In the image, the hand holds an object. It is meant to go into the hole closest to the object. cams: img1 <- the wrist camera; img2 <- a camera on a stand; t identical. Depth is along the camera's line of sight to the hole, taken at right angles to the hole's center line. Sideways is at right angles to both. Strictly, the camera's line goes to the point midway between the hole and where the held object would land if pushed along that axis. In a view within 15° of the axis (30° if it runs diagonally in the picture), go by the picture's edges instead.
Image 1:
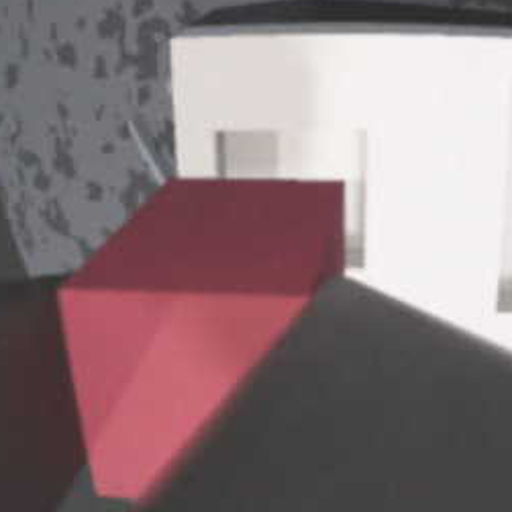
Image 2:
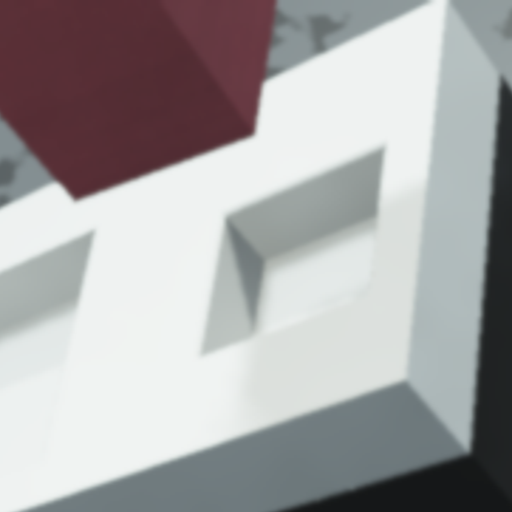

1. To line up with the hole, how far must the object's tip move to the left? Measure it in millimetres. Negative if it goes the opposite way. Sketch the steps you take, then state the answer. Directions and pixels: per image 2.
Tip at [176, 94], hole at [290, 250]
Gap along the axis ≈ 30.1 mm
Pushed straight in, it lands at [308, 247]
Its miss has a component of 15.6 px to the right
Scale that way ≈ 7.58 px/mm
Offset = 15.6 / 7.58 = 2.1 mm
Final answer: +2.1

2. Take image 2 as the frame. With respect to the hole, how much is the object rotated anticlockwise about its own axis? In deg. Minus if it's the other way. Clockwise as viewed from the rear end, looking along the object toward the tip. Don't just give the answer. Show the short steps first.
Across its tip, its midline runs from [90, 128] to [268, 58]
Matched to the hole, that would run from [90, 128] to [268, 58]
So it's rolled about 0°
Final answer: 0

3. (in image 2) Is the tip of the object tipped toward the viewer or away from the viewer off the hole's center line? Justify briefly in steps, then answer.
Tip at [176, 94]
10 mm back along its center line: [133, 35]
If it were straight, that would be at [127, 37]
The difference has a component of 2.5 px toward the viewer
At about 3.76 px/mm, that's 2.5 / 3.76 = 0.7 mm
Its rear end leans asin(0.7 / 10) = 4° that way, so its tip points away from the viewer
Final answer: Away

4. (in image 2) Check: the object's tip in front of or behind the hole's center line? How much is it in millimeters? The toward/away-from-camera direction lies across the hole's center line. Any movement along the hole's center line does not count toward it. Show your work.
Image 2: tip at [176, 94], hole at [290, 250]
Image 1: tip at [258, 262], hole at [291, 201]
Let g be the gap along the axis, d the offset away from image 2's camera, and s the offset to the right in image 2
s ≈ 2.1 mm
In image 2 it looks 23.6 mm out along the axis: 0.83 g + 0.56 d = 23.6
In image 1 it looks -3.2 mm across the axis (right is positive): 0.71 d - 0.7 s = -3.2
Solving: g = 30.1 mm, d = -2.4 mm
Final answer: In front, 2.4 mm
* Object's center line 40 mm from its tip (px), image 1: [190, 405]
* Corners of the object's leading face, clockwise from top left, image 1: [168, 177], [345, 179], [346, 343], [182, 337]
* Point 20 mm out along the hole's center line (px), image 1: [284, 242]
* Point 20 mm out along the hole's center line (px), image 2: [204, 152]
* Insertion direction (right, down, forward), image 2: [0.60, 0.48, 0.64]
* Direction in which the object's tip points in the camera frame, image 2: [0.54, 0.47, 0.70]
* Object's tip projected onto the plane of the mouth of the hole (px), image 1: [275, 197]
